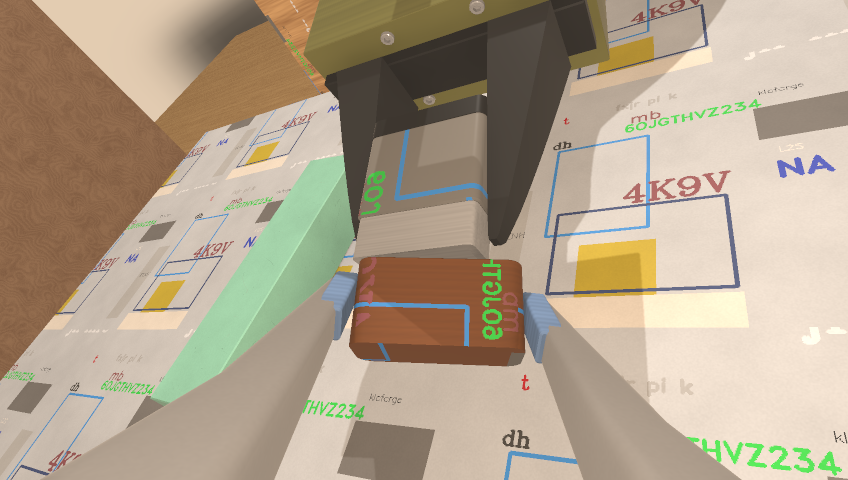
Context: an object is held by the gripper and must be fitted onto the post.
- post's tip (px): (418, 261)
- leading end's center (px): (440, 271)
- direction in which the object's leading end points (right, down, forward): [0.05, -0.88, 0.46]
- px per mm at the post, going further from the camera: 1.4
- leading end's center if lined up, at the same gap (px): (417, 273)
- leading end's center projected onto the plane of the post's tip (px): (441, 259)
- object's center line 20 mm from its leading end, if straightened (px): (432, 343)
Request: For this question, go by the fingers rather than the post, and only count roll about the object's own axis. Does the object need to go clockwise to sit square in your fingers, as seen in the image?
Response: Yes
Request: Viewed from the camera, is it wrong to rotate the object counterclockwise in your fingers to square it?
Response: Yes
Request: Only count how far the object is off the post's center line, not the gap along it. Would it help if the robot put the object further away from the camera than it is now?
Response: Yes
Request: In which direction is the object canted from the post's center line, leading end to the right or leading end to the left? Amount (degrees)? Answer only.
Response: left, 3 deg
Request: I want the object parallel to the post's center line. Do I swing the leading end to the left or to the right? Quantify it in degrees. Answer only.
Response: right, 3 deg
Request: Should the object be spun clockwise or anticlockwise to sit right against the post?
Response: anticlockwise
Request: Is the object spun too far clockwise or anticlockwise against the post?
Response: clockwise
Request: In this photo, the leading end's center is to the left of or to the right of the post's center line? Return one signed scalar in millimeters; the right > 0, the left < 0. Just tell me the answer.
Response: 6
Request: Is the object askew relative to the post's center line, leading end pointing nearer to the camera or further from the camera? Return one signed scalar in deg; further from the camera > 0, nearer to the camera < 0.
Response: 2
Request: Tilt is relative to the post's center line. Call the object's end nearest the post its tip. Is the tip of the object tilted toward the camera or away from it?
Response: away
